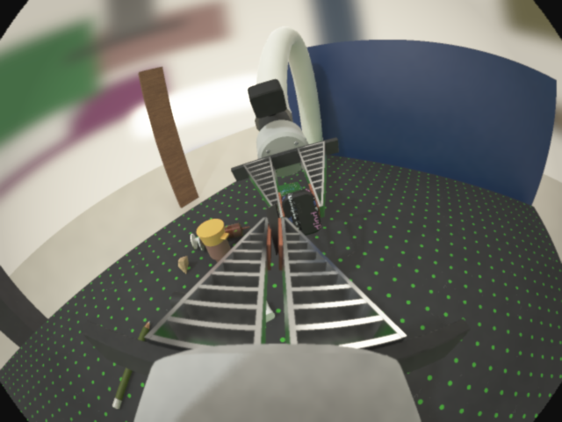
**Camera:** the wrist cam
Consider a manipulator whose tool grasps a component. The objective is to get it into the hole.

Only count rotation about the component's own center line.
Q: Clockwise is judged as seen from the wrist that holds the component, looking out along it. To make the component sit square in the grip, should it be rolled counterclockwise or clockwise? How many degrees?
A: Clockwise, 13 deg
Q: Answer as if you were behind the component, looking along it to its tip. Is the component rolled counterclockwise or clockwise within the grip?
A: Counterclockwise
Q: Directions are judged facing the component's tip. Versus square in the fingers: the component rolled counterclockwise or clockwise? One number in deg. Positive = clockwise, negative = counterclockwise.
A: 13
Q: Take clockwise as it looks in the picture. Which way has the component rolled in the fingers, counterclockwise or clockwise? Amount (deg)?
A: Counterclockwise, 13 deg
